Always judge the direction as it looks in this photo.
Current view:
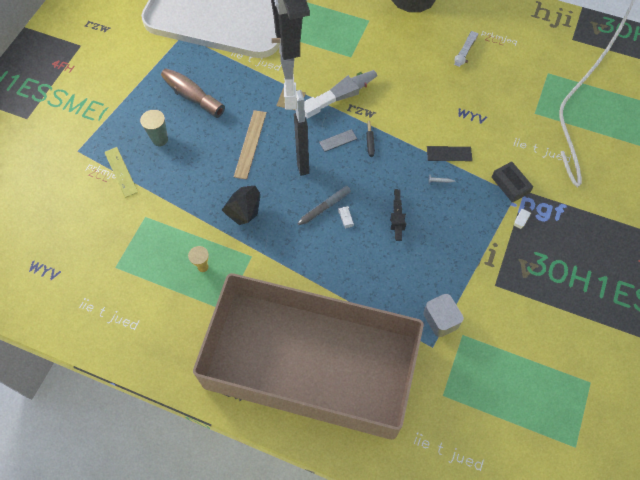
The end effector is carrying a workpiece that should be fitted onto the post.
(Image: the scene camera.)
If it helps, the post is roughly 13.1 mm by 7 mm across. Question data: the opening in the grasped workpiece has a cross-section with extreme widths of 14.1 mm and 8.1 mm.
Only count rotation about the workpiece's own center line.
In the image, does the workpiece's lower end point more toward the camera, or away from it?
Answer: Away
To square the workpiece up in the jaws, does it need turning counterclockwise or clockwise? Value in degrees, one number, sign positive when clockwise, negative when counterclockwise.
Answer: -14
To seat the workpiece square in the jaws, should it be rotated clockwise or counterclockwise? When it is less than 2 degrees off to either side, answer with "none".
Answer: Counterclockwise
